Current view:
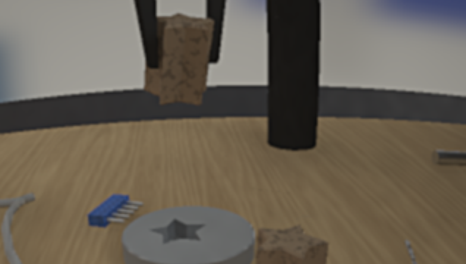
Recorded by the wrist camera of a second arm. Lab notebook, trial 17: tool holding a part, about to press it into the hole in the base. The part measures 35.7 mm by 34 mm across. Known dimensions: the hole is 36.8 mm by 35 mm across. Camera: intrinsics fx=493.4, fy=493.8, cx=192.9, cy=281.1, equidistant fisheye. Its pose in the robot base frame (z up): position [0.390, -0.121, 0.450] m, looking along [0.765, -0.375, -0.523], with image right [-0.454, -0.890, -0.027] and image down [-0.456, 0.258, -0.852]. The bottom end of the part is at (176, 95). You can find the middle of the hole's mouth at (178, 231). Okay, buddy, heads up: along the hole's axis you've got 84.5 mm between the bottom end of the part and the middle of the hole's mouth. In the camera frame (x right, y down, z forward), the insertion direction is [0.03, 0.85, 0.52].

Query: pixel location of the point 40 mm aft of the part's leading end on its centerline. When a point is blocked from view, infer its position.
(182, 27)
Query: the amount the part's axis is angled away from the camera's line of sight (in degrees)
67.7°
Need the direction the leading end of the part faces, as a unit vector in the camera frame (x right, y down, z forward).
[-0.09, 0.72, 0.69]
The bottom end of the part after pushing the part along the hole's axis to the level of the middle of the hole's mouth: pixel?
(181, 230)
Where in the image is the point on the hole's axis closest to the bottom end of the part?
(172, 95)
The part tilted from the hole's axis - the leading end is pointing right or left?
left
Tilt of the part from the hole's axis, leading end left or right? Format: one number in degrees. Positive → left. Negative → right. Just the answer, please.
6.2
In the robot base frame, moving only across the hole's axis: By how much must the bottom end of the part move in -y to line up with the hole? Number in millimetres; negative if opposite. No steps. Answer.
-2.1
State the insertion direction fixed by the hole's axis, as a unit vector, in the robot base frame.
[0.00, 0.00, -1.00]
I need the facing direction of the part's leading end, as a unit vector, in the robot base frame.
[0.24, 0.01, -0.97]
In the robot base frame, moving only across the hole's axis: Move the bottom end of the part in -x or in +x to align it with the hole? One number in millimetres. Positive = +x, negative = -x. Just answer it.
0.4
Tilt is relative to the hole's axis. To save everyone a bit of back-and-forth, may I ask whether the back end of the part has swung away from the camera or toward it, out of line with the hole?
Toward
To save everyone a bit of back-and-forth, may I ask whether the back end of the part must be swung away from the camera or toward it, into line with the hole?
Away
